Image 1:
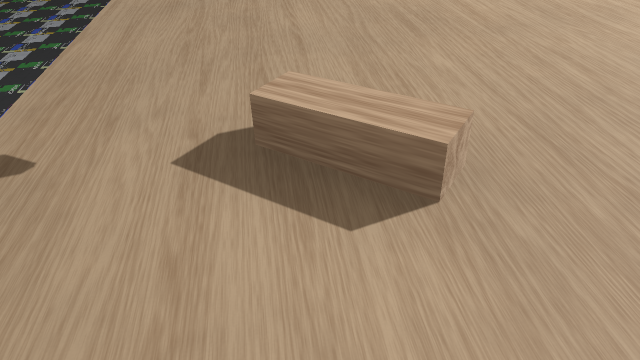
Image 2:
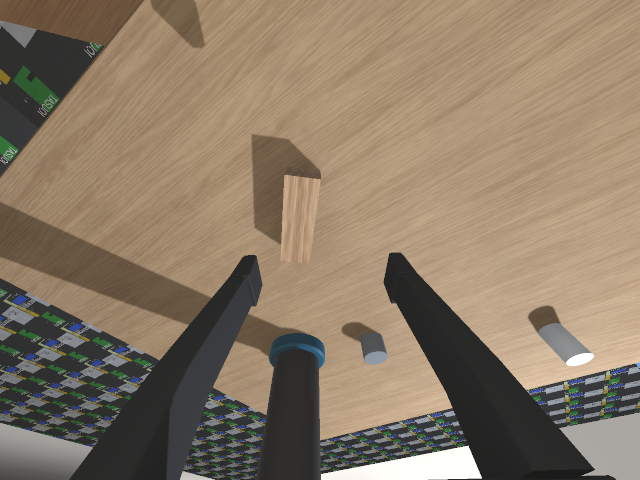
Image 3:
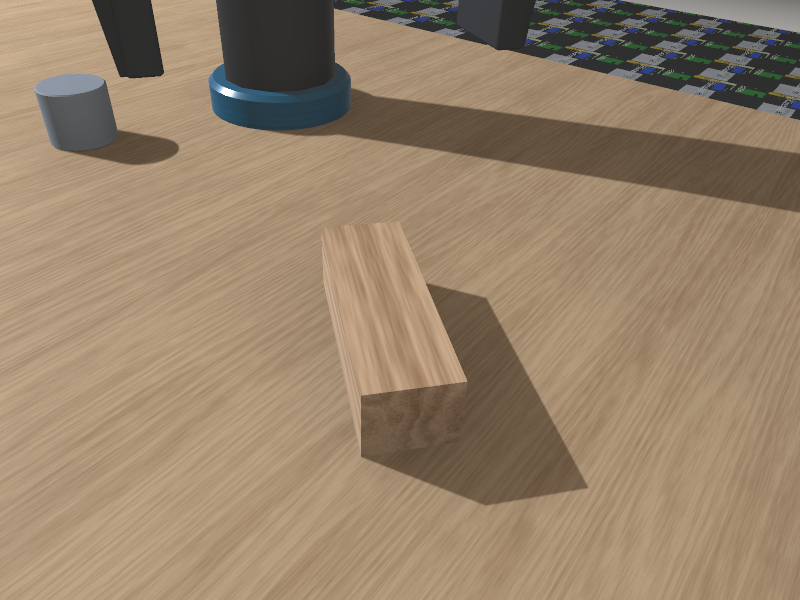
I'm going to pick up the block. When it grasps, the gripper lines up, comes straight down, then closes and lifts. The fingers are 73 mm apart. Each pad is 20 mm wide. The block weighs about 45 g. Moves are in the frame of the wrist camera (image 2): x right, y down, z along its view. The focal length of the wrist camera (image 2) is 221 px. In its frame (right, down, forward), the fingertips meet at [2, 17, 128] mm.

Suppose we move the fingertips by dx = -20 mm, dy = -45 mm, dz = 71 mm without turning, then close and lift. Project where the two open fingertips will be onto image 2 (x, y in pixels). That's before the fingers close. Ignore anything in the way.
[259, 209] and [340, 207]

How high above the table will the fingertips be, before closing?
28 mm

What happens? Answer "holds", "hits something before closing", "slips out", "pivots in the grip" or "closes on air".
closes on air
